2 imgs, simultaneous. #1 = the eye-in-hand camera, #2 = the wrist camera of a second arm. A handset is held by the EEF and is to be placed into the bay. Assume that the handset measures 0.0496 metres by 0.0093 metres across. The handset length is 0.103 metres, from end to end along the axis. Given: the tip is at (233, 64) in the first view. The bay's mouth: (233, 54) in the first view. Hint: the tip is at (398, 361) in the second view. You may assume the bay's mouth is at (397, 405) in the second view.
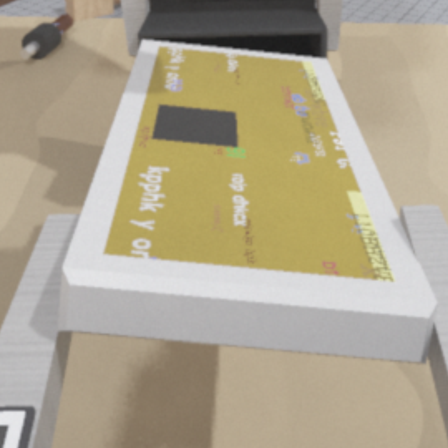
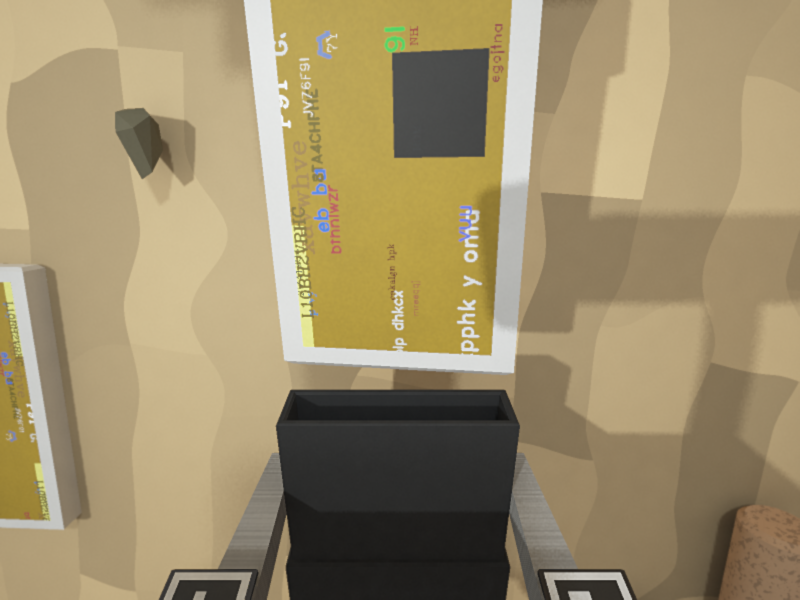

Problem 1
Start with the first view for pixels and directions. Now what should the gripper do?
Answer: Swing the handset's tail end 2.5° nearer to the camera, pivoting on its tip. Turn it 8.1° anticlockwise, as seen from its tail end. Then guide it straight in.
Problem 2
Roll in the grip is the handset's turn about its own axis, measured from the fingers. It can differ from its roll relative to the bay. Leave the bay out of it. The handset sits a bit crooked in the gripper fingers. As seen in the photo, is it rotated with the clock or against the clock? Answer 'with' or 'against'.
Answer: with
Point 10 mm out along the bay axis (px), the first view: (233, 64)
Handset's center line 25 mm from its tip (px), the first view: (234, 99)
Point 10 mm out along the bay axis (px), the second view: (397, 368)
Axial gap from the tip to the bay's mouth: 12.0 mm
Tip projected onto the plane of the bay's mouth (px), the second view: (398, 406)
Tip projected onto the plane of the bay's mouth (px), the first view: (232, 52)
